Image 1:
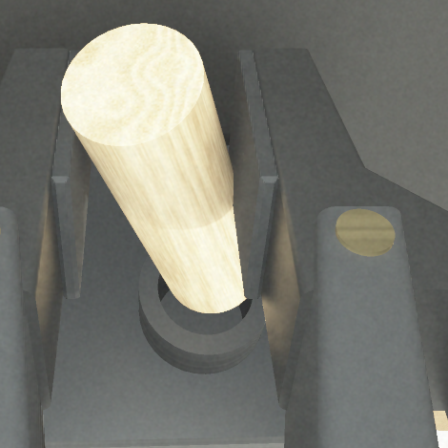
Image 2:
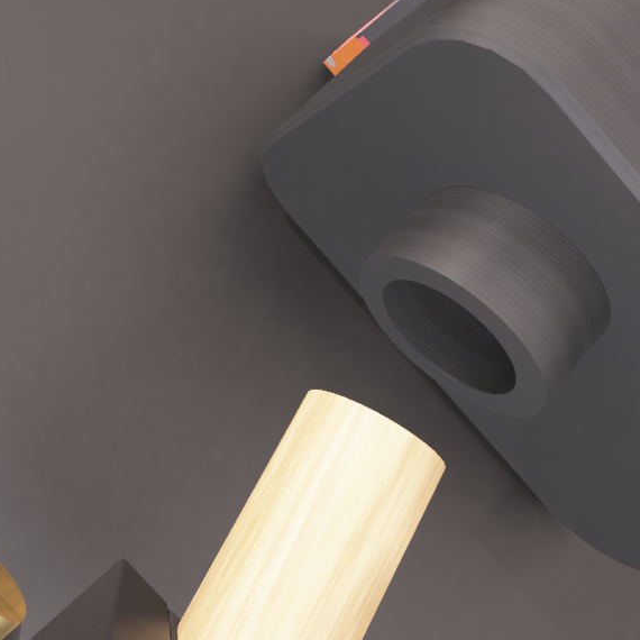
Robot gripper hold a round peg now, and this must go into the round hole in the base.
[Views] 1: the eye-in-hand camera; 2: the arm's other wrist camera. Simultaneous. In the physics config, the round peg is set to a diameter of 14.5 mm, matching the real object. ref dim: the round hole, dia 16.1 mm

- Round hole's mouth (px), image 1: (205,287)
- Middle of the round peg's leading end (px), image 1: (211,266)
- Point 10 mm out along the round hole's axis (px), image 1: (209,263)
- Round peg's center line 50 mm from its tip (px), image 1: (131,83)
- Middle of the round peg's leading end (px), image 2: (374,430)
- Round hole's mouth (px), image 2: (445,337)
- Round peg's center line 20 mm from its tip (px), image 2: (272,625)
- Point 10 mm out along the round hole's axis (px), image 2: (384,406)
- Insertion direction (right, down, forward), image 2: [0.70, -0.65, 0.30]
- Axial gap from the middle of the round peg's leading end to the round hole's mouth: 13.1 mm
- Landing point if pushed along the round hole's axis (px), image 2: (455,337)
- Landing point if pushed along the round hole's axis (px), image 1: (206,297)

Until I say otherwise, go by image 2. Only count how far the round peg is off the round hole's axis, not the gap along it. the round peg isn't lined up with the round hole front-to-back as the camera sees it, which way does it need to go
back, away from the camera

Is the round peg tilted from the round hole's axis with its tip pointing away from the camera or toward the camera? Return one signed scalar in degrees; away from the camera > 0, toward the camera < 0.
-4.0

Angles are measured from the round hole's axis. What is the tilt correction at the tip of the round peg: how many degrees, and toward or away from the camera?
4.0° away from the camera

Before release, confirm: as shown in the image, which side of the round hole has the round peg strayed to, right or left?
Right

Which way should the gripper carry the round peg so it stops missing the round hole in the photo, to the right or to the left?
It should carry it to the left.

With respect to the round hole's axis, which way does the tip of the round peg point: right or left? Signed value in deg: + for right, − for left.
-12.8

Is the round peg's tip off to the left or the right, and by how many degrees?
The left, 12.8°

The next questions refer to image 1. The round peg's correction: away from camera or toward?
Away from the camera.
